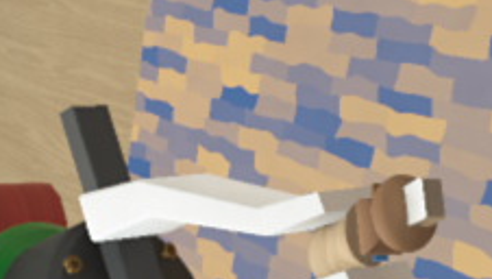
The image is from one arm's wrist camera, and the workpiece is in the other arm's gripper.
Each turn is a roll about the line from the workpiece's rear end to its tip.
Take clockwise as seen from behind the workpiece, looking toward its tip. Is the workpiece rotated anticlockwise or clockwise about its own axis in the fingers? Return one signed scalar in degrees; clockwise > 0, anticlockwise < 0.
-15
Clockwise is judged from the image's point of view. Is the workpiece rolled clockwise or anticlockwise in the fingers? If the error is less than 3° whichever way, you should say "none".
clockwise
